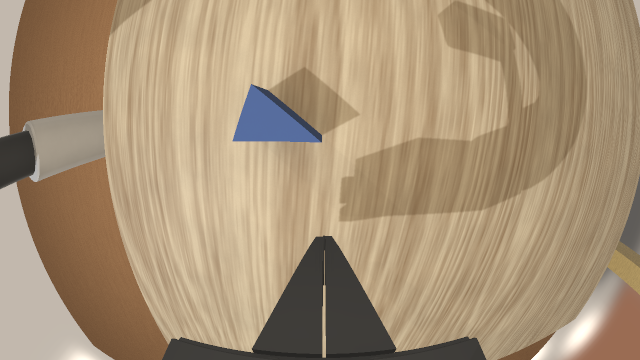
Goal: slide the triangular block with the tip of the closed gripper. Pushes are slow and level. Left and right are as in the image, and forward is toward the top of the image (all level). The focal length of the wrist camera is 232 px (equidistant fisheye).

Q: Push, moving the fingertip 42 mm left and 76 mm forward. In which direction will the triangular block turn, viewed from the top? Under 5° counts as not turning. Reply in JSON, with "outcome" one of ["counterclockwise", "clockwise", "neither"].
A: {"outcome": "clockwise"}

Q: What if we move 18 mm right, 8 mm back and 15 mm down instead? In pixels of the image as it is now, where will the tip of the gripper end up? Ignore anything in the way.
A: (348, 239)

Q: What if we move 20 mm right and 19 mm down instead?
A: (351, 226)

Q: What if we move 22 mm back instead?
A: (323, 267)

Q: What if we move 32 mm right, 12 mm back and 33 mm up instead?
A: (380, 287)
